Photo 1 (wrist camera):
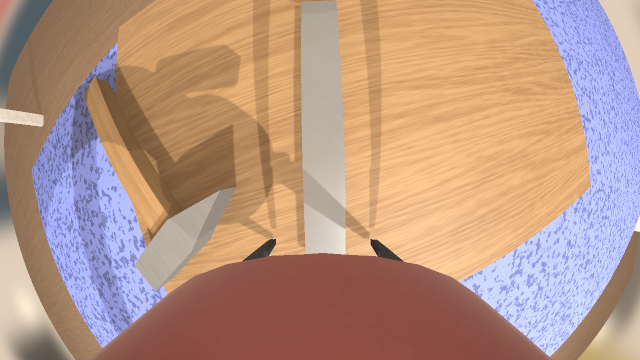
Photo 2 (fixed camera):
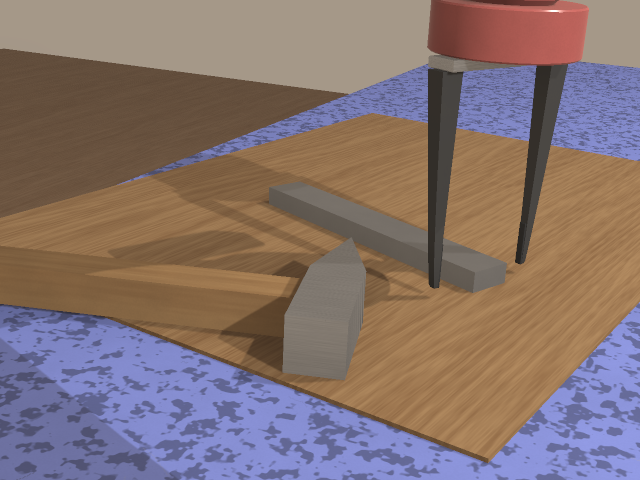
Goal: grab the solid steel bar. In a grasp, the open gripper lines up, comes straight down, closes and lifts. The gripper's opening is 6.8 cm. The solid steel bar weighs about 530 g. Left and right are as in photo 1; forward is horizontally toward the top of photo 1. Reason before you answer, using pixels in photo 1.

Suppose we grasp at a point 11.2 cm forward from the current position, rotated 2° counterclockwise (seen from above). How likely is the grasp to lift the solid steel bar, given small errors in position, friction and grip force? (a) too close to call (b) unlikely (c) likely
Open fingertips: (276, 87) and (370, 85)
Their height above the table: 0.6 cm
Way in: clear.
The fingers overlap it by 0.6 cm from their tips.
Width at the pads: 2.7 cm
Once gripped, the pads press on it head-on.
Weight: about 530 g
Center of mass: (322, 114), 2.3 cm horizontally from the middle of where it's gripped
The pads can hold that.
Answer: c
